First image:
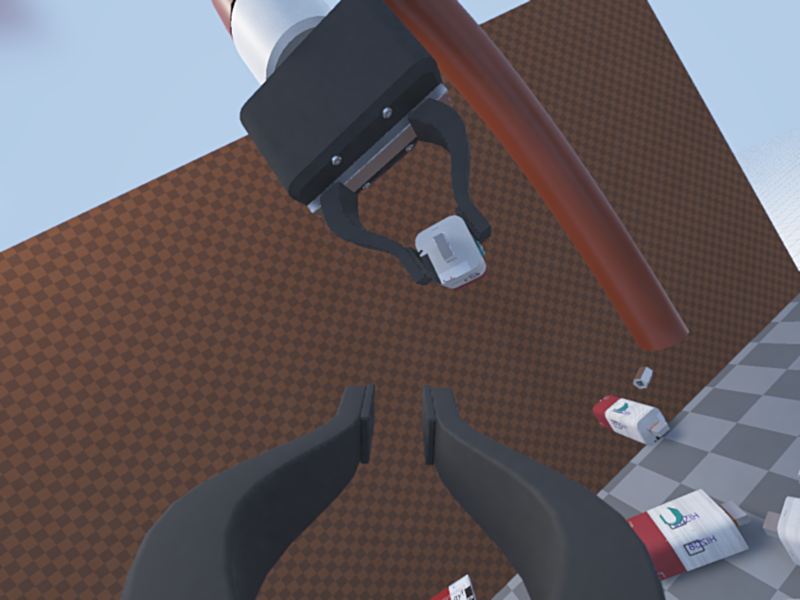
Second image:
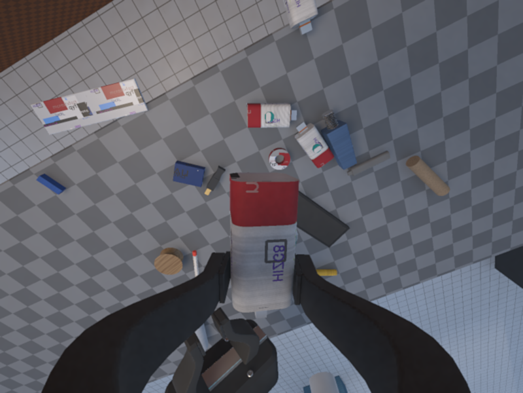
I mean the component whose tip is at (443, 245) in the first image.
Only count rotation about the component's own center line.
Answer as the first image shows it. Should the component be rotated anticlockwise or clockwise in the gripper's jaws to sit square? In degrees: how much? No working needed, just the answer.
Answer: anticlockwise, 11°

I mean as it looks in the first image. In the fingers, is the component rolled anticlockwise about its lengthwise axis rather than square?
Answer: no

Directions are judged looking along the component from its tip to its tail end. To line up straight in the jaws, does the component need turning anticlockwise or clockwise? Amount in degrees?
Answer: anticlockwise, 11°

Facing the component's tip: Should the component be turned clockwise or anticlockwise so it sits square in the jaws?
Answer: anticlockwise

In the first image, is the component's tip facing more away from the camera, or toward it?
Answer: toward
